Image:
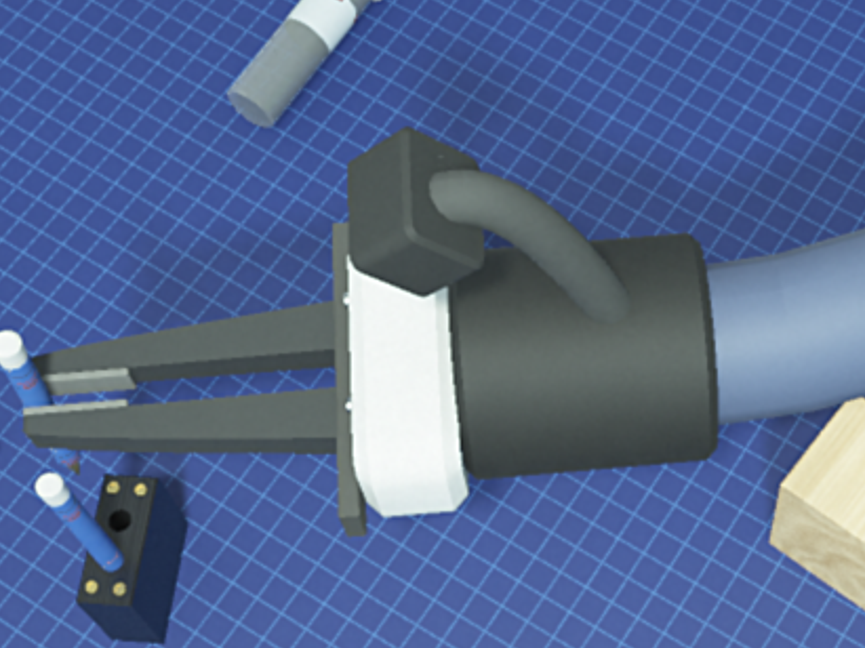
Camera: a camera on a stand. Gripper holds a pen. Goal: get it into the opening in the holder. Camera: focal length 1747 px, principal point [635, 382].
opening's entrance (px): [119, 520]
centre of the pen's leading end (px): [78, 474]
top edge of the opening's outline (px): [121, 509]
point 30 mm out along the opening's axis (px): [95, 489]
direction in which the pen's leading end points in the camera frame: [-0.08, 0.43, 0.90]
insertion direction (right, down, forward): [0.00, 0.42, 0.91]
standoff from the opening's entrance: 44 mm
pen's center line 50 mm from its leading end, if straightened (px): [30, 412]
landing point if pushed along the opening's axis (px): [115, 521]

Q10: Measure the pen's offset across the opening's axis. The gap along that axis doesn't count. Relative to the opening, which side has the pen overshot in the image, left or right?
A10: Left

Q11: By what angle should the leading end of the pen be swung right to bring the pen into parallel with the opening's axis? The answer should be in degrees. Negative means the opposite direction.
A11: 5

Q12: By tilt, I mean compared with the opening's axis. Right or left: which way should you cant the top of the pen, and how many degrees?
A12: Left, 5 degrees
